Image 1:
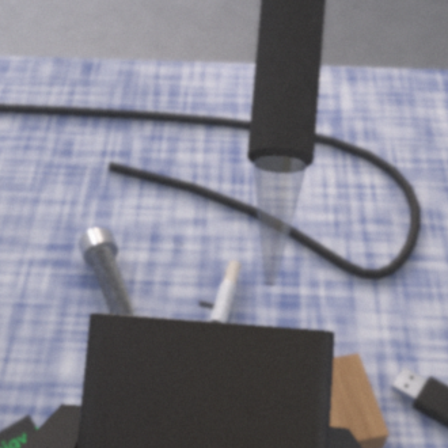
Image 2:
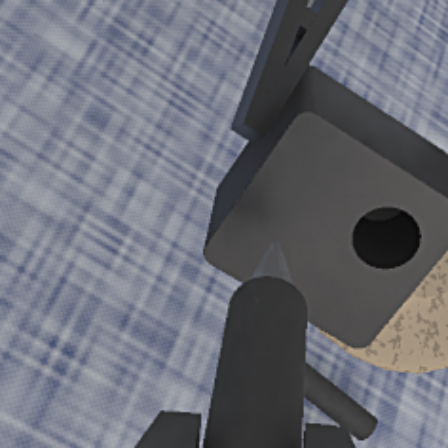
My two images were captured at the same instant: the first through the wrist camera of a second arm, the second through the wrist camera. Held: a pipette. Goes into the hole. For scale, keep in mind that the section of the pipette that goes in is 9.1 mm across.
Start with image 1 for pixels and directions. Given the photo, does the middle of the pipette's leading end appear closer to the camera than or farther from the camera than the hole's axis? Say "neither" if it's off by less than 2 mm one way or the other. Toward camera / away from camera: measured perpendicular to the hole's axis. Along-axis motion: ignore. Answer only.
Farther
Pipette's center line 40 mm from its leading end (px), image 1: (288, 58)
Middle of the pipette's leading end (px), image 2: (275, 247)
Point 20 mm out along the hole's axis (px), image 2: (394, 293)
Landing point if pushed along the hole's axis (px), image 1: (266, 336)
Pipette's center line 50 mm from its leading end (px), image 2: (254, 425)
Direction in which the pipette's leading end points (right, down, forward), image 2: [0.07, -0.44, 0.90]

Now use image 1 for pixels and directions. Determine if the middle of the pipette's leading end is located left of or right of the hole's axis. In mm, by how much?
Right, 16.5 mm

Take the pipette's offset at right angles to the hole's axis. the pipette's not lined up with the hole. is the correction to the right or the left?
to the left

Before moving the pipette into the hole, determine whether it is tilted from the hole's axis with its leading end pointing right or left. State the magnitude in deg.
Left, 1°

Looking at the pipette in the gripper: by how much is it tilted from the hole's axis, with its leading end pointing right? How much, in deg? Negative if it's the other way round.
-1
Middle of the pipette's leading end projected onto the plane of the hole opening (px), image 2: (276, 225)
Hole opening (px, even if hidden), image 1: (163, 324)
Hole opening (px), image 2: (386, 238)
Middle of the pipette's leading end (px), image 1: (269, 284)
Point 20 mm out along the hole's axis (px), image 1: (173, 198)

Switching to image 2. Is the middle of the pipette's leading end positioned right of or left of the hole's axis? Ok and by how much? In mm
Left, 18.4 mm

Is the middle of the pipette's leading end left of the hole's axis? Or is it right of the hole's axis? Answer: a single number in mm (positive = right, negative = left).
-18.4
